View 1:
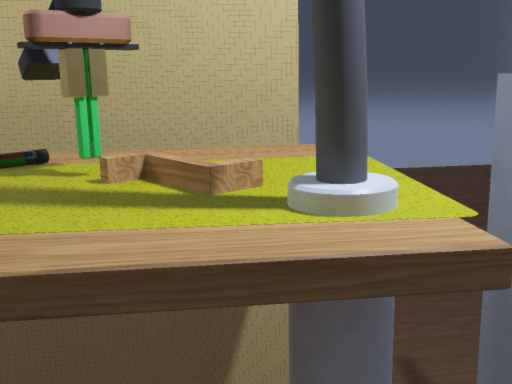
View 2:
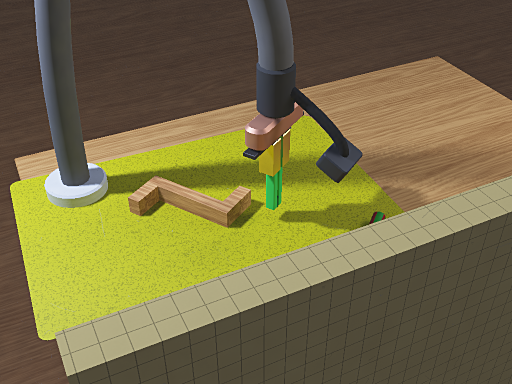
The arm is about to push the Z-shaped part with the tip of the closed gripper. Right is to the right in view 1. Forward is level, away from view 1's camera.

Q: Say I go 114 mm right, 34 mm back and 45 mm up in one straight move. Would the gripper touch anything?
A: No
